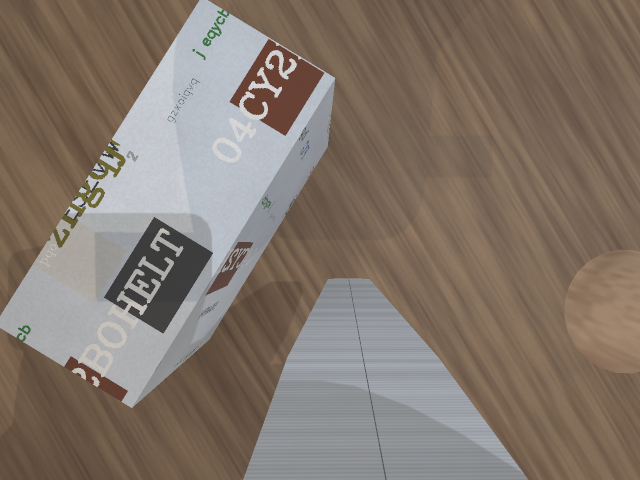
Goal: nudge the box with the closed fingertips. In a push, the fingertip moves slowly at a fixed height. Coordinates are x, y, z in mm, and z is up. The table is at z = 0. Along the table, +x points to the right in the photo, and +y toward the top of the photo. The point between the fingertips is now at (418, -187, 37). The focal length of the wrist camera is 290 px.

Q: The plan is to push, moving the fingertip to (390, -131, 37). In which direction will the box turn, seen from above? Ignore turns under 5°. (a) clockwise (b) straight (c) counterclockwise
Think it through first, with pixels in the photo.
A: The push goes from (348, 284) to (262, 110).
In the photo, it goes mostly up.
The center of mass is at (206, 211). Projected to the push's height, it's at (194, 207).
The push's line passes right of the center of mass.
Pushing up, right of the center of mass, turns it counterclockwise.
Answer: c
